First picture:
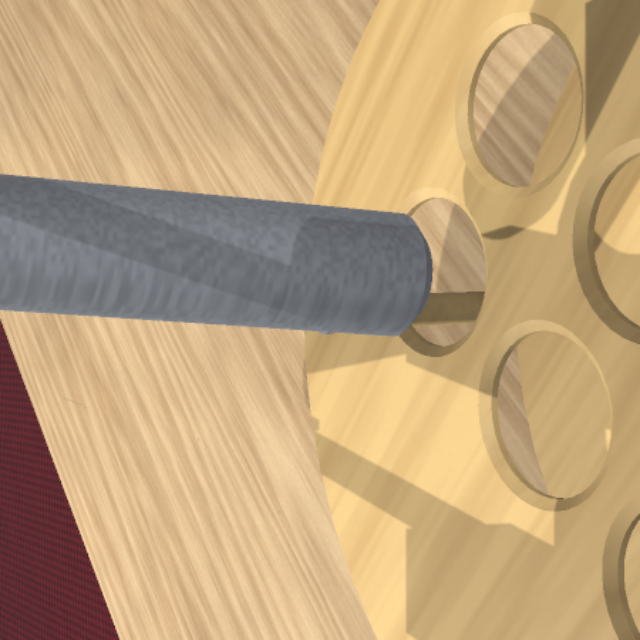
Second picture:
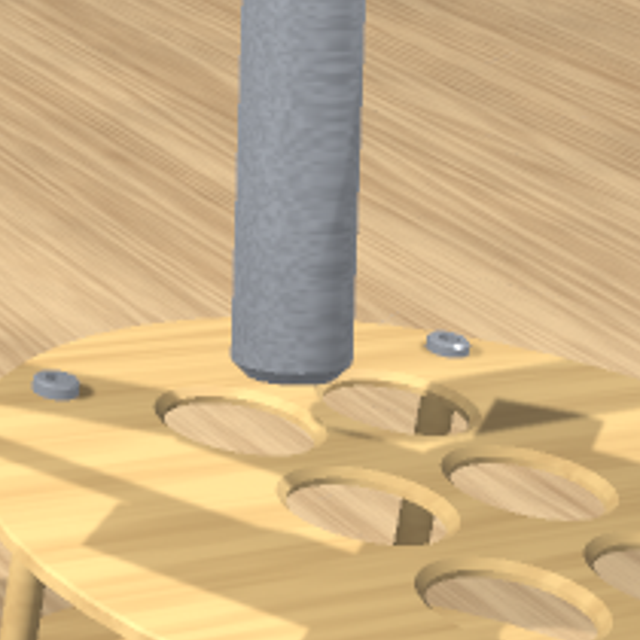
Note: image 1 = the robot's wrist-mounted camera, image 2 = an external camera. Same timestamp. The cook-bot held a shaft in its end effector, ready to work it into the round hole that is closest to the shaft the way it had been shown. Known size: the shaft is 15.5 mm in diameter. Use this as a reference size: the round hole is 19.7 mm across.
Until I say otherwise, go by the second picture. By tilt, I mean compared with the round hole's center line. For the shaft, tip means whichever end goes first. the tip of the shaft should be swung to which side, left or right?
left

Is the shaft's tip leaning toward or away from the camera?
It's leaning toward the camera.

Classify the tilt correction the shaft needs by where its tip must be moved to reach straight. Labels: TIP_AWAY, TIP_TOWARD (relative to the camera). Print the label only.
TIP_AWAY

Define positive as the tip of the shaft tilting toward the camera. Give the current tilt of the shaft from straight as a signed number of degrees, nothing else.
7

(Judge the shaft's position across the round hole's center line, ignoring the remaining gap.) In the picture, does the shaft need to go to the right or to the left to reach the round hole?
It needs to go to the left.

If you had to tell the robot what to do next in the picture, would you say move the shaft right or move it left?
I'd say move it left.

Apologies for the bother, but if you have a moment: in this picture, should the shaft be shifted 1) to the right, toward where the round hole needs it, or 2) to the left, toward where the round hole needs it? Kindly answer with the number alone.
2

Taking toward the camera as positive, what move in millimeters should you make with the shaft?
-1 mm

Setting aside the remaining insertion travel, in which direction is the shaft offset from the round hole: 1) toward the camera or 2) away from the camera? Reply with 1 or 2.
1
